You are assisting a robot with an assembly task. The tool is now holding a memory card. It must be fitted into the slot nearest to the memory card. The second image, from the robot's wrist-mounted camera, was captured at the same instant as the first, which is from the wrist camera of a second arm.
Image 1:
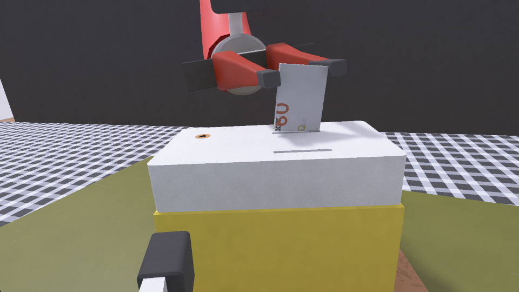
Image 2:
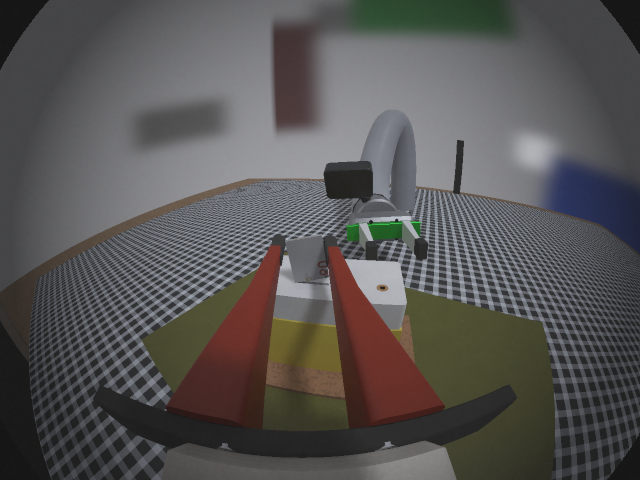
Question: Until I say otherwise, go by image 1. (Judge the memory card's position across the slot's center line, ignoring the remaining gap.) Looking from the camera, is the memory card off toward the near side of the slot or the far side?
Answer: Near side

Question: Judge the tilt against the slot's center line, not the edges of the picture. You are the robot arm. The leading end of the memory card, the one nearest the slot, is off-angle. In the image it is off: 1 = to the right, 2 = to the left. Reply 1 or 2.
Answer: 2

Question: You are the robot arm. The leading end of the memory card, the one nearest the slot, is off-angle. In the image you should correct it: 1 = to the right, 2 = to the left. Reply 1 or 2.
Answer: 1

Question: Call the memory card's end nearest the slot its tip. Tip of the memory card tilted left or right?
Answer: Left
